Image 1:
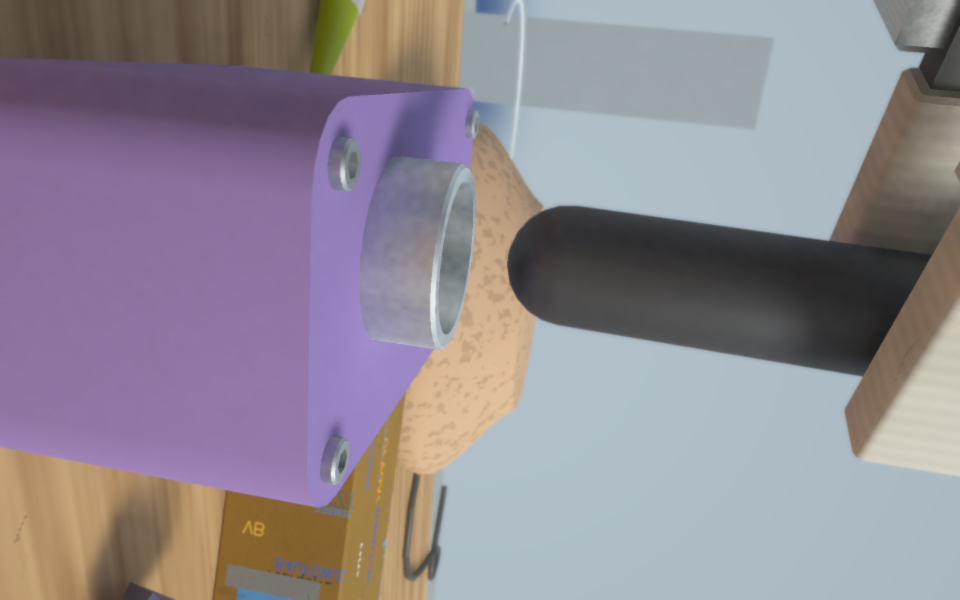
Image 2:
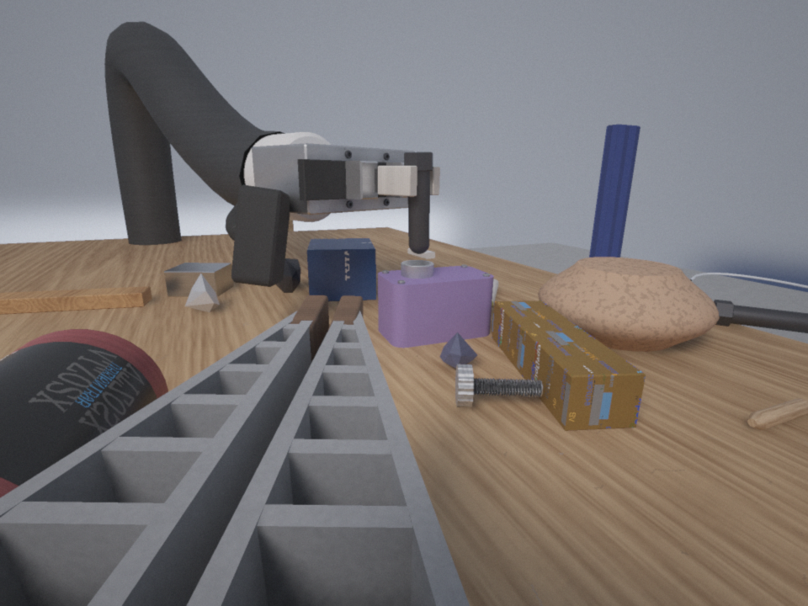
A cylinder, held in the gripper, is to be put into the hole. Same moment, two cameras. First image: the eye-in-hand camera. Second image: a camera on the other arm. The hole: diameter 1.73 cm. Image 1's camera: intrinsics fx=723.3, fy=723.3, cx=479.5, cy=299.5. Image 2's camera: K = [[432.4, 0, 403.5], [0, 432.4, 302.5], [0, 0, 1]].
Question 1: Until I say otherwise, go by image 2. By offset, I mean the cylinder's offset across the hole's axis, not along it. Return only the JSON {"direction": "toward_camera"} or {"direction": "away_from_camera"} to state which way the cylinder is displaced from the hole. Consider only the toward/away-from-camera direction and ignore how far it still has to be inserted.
{"direction": "away_from_camera"}
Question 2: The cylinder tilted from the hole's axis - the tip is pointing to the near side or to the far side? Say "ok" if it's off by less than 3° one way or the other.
ok
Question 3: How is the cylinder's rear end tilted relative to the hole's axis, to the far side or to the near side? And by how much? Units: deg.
1° to the near side
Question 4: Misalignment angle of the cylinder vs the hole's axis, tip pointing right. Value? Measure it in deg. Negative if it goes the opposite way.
1
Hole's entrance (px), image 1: x=457, y=258
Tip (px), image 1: x=509, y=256
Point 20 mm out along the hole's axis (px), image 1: x=638, y=282
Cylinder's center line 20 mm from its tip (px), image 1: x=691, y=284
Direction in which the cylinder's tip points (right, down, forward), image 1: [-0.97, -0.16, 0.17]
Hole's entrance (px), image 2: x=417, y=262
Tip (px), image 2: x=419, y=253
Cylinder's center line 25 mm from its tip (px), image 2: x=418, y=213
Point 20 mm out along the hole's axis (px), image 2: x=418, y=231
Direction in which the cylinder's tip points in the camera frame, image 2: [0.02, 0.95, 0.31]
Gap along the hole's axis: 5.7 mm
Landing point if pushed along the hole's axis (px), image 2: x=419, y=262
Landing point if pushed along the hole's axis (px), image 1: x=460, y=250
